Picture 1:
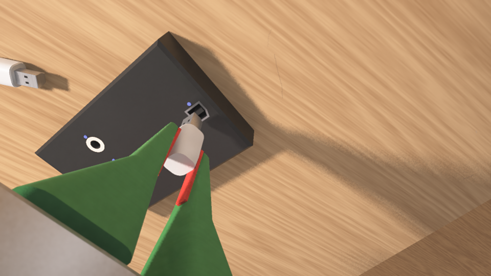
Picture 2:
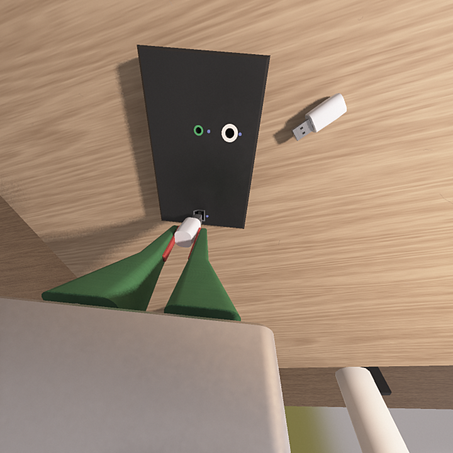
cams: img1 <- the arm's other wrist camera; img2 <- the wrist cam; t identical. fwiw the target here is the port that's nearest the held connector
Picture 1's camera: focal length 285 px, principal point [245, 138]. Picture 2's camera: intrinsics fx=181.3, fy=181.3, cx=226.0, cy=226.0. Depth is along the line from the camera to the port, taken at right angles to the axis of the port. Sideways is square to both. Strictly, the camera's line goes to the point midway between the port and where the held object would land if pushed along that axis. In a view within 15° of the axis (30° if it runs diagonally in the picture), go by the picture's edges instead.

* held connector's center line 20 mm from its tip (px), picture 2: [189, 230]
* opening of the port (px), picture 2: [199, 215]
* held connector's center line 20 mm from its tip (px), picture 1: [185, 145]
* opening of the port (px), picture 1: [198, 113]
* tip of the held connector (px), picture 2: [197, 218]
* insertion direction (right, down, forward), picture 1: [0.07, -0.54, 0.84]
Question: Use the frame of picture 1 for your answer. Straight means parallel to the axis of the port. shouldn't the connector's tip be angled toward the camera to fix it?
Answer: no
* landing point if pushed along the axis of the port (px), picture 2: [199, 214]
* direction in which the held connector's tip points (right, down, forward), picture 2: [0.16, -0.47, 0.87]
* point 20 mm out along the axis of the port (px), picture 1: [189, 132]
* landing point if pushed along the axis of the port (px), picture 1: [196, 114]
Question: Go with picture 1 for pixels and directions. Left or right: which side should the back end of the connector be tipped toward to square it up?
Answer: Left
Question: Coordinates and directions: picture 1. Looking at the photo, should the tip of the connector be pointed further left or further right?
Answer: It should be pointed further right.
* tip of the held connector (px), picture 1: [193, 120]
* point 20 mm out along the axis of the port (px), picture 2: [194, 228]
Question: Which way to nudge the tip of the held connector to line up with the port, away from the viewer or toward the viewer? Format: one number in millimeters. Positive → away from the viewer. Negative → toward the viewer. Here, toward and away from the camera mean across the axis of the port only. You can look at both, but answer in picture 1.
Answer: -0.8
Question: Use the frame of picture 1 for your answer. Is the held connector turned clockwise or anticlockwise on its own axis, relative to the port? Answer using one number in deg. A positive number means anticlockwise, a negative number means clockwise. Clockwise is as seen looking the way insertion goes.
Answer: 0
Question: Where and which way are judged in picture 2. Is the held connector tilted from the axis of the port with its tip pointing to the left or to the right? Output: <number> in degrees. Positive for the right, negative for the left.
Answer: 7
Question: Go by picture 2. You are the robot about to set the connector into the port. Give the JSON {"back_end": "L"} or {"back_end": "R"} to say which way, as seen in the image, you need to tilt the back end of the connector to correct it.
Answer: {"back_end": "R"}
